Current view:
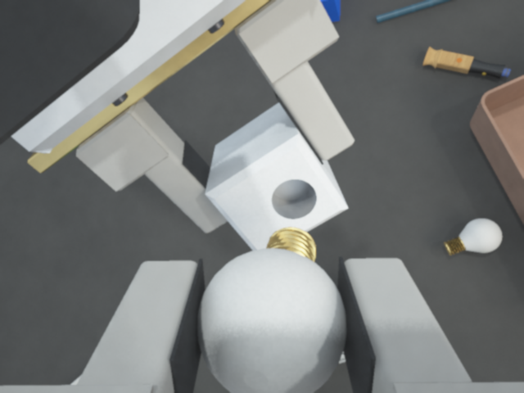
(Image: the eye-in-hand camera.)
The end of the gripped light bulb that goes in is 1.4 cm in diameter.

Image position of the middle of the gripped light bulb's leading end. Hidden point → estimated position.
(292, 247)
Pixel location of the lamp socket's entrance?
(294, 199)
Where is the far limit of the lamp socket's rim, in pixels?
(297, 218)
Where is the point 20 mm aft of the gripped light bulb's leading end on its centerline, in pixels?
(280, 289)
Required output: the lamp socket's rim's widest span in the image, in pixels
45
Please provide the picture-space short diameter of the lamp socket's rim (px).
40
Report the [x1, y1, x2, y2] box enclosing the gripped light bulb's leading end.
[268, 226, 315, 268]
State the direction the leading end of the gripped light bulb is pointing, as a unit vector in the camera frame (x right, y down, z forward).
[0.20, -0.38, 0.90]
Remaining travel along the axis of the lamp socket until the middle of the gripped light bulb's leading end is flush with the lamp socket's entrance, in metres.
0.0253 m
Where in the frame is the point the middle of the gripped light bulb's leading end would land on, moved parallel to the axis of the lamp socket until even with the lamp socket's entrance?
(285, 204)
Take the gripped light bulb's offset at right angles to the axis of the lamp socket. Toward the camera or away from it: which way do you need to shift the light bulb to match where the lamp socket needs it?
Toward
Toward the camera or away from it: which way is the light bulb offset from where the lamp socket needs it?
Away
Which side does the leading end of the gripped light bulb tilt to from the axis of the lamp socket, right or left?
Right
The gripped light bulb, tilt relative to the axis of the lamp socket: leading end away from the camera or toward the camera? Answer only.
Away
